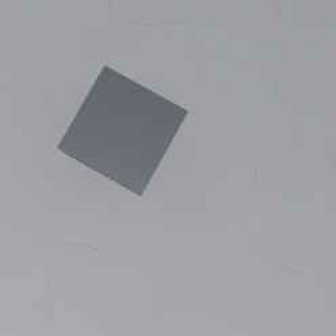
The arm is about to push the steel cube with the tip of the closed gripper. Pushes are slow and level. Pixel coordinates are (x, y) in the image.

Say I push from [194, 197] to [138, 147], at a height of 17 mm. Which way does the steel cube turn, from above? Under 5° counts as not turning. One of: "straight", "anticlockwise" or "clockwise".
straight
